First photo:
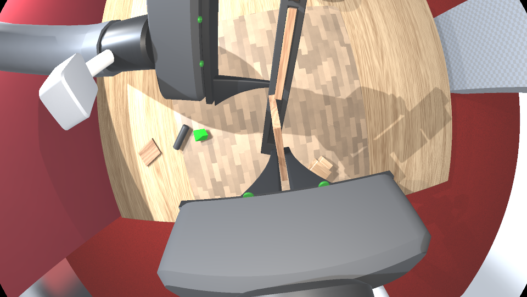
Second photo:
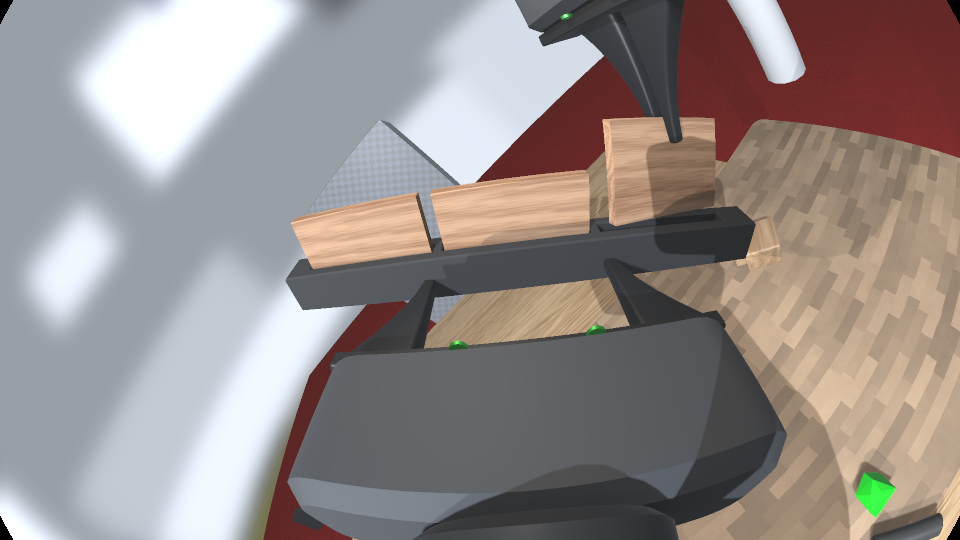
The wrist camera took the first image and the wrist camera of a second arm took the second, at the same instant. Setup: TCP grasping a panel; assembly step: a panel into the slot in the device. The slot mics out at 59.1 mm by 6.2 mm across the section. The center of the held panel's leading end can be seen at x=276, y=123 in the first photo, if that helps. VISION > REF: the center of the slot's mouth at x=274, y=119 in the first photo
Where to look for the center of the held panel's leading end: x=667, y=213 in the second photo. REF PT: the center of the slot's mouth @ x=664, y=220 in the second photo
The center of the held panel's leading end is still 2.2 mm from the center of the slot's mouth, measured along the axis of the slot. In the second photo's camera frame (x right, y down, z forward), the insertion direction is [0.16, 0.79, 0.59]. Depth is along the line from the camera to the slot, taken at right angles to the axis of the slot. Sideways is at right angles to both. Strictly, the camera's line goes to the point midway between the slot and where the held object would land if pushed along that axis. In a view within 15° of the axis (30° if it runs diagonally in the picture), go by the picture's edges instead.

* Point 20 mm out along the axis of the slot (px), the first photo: x=271, y=134
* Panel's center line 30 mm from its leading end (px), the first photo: x=280, y=148
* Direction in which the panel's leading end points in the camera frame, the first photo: [-0.05, -0.72, 0.69]
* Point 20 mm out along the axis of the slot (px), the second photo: x=669, y=175
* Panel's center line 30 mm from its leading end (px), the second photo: x=666, y=141
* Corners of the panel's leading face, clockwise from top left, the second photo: x=609, y=223, x=706, y=203, x=714, y=205, x=615, y=226
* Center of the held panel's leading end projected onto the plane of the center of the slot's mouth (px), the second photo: x=666, y=217
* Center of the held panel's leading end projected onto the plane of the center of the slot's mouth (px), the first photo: x=276, y=122
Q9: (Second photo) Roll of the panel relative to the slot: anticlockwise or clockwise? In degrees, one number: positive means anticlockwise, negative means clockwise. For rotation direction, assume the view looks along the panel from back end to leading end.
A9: 15
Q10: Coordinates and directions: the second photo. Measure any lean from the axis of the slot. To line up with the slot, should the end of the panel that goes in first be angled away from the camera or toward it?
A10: away
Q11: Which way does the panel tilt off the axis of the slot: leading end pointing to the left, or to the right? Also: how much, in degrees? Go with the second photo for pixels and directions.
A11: Right, 6°
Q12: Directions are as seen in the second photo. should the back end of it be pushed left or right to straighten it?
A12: right
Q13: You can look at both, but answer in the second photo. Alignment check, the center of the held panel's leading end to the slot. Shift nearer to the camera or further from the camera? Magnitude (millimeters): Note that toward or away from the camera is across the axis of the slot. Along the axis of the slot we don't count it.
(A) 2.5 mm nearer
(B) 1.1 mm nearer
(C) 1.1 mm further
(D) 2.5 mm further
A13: A
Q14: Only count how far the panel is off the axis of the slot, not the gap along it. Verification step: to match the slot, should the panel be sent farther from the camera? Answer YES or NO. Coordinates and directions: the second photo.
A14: NO
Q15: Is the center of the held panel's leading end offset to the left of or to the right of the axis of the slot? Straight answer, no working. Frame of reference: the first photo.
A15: Right
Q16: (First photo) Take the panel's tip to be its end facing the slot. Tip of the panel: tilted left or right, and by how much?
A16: Left by 12°
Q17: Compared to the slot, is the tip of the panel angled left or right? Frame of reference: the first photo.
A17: Left.
